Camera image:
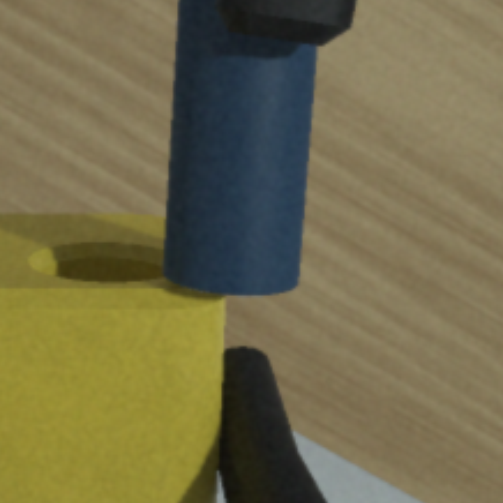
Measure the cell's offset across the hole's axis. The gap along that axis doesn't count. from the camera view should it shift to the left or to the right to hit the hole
to the left

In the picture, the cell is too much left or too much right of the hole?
Too much right

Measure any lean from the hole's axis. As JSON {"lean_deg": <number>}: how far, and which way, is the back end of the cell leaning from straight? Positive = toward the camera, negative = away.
{"lean_deg": -2.2}

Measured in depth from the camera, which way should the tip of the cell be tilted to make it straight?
Away from the camera

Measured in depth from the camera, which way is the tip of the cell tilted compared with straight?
Toward the camera

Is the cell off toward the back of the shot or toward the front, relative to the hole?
Toward the front

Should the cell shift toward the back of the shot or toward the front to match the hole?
Toward the back

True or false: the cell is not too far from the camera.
True

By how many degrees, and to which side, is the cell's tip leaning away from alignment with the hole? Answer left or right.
1.6 degrees, left
